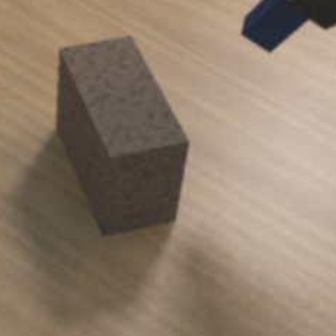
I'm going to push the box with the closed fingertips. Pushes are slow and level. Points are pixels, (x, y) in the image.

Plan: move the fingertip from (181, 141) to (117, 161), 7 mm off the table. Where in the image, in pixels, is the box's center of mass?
(117, 133)

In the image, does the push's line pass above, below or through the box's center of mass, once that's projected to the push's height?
Through it

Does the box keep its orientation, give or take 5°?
Yes
